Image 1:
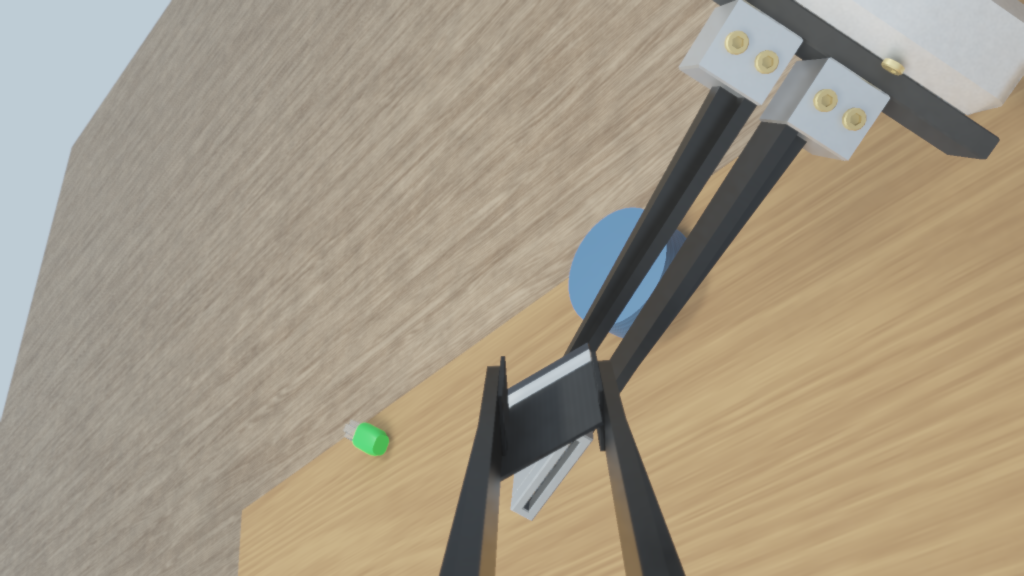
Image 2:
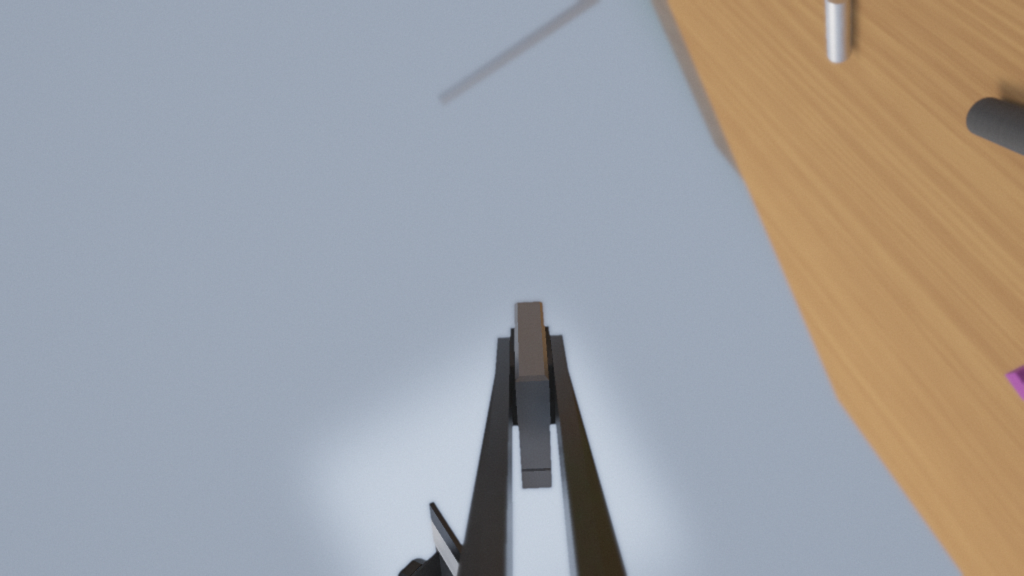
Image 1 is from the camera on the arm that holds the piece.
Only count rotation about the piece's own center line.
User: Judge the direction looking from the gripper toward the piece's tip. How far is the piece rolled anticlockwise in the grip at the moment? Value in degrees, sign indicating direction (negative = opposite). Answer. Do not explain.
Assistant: 29
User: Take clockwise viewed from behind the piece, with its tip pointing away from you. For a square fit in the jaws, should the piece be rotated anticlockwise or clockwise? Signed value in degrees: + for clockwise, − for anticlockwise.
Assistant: 29
